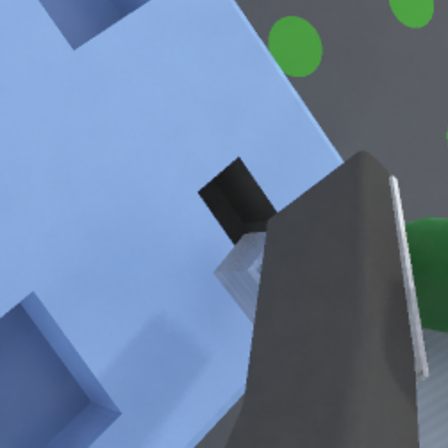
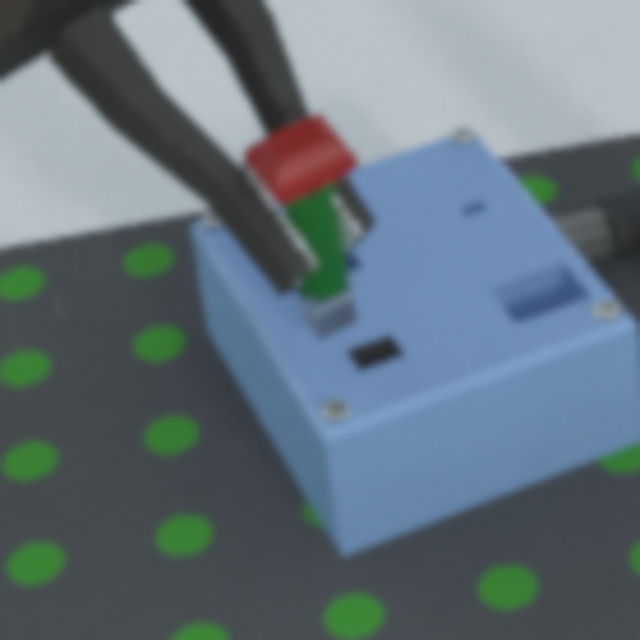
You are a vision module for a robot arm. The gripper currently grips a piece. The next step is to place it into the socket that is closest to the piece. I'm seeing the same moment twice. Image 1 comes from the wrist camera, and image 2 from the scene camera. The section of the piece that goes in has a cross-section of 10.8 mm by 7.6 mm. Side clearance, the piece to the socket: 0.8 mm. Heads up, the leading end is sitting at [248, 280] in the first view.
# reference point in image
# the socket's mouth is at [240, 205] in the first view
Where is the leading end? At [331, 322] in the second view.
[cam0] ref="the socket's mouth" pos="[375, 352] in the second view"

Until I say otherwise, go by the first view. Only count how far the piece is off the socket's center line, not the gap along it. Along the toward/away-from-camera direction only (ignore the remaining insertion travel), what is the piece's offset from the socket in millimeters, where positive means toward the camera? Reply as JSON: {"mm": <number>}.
{"mm": 2.6}
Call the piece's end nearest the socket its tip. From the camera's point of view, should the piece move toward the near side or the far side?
Toward the far side.
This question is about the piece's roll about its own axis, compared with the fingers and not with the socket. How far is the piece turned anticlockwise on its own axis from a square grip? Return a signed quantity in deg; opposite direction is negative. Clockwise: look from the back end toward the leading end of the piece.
-12
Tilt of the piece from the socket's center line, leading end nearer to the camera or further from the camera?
nearer
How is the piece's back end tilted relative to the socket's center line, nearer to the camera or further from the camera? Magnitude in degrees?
further, 8°
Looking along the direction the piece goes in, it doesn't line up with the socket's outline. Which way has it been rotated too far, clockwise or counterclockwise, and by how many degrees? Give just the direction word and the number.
counterclockwise 5
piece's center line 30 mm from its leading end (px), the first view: [395, 275]
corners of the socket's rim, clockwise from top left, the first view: [197, 192], [239, 156], [282, 219], [242, 257]
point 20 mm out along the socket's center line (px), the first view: [307, 196]
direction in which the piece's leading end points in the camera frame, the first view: [-0.61, 0.26, 0.75]
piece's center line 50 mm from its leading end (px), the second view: [303, 176]
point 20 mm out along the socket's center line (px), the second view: [366, 288]
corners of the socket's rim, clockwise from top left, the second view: [344, 350], [390, 333], [405, 355], [359, 372]
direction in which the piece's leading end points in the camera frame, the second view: [0.13, 0.80, 0.58]
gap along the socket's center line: 6.5 mm
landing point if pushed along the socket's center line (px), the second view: [334, 342]
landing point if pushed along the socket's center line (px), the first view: [228, 280]
